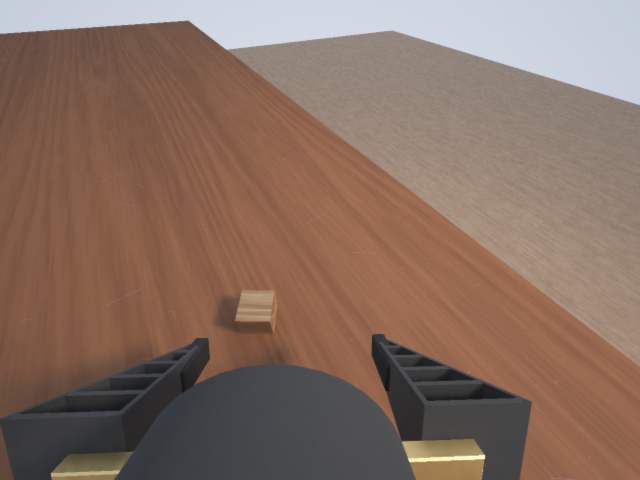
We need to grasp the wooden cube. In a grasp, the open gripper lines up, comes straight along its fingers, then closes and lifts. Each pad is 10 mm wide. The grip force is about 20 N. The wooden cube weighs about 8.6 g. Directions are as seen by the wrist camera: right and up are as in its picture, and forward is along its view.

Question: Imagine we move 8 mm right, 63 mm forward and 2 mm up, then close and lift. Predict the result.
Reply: A finger hits the wooden cube on the way in.
